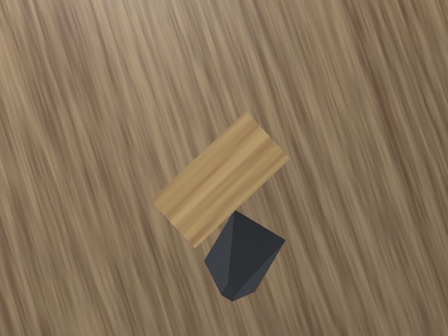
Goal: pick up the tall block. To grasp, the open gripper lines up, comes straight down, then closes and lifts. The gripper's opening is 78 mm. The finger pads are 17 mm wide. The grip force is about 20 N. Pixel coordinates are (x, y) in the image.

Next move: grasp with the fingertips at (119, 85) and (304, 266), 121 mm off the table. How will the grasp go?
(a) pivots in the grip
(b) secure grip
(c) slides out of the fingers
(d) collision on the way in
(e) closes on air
e
